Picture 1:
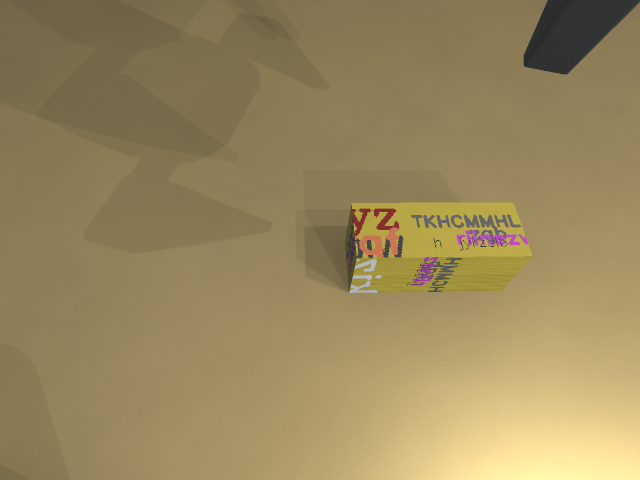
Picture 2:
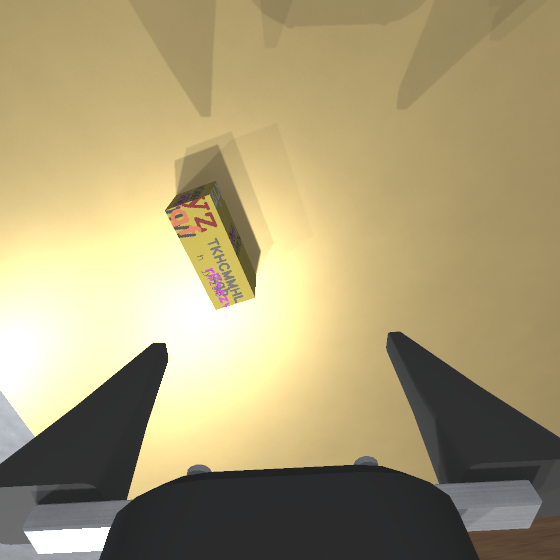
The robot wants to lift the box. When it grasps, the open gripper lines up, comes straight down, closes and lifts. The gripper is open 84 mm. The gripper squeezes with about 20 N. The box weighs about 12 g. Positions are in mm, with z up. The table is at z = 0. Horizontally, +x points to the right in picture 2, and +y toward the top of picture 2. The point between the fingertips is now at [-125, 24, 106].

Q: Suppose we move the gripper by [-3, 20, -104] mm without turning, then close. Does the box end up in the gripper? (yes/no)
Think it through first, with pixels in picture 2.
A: Open fingertips: [197, 212] and [337, 207]
Their height above the table: 2 mm
Way in: a finger hits the box at [189, 235].
Answer: no
